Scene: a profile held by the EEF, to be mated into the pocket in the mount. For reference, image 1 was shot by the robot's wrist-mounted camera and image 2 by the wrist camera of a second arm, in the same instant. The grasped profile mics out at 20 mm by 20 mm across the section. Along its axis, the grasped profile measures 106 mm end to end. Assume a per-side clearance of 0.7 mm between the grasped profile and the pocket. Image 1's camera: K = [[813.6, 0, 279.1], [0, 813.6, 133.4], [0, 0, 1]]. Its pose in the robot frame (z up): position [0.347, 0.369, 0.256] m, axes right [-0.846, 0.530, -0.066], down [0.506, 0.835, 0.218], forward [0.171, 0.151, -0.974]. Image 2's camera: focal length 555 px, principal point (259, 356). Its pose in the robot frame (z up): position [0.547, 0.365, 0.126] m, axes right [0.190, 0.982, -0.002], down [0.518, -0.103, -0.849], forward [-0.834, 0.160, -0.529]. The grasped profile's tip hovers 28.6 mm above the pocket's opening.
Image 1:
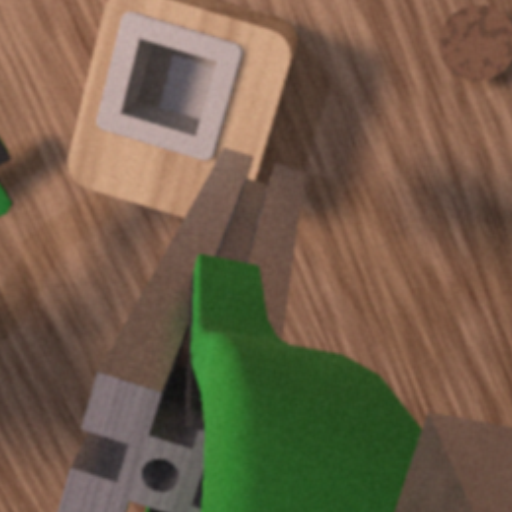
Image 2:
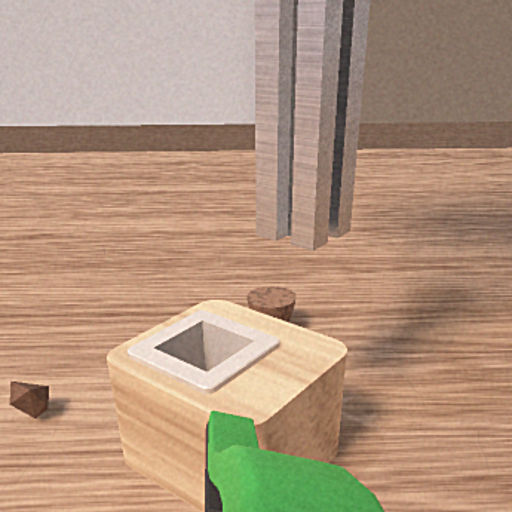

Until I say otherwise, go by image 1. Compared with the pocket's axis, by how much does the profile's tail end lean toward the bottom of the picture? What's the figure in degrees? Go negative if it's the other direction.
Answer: 0
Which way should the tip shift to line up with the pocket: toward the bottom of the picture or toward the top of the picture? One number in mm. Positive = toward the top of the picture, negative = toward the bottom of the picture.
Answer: 21.8
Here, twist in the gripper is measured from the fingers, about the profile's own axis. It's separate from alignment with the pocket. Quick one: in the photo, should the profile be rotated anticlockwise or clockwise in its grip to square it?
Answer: It should be rotated anticlockwise in its grip.
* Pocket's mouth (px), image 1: (167, 87)
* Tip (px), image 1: (252, 198)
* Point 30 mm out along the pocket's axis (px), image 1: (142, 108)
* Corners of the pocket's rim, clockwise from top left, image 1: (139, 38), (216, 61), (195, 136), (120, 113)
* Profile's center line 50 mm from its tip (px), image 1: (225, 280)
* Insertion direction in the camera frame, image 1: [0.07, -0.22, 0.97]
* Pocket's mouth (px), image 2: (204, 344)
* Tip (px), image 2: (303, 233)
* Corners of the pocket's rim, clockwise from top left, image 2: (153, 347), (202, 320), (255, 340), (207, 372)
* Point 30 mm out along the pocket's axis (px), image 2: (198, 248)
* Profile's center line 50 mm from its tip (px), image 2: (311, 39)
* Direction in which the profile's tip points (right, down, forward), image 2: [0.00, 0.85, 0.53]
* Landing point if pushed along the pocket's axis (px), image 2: (300, 318)
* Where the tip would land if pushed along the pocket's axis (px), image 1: (262, 167)
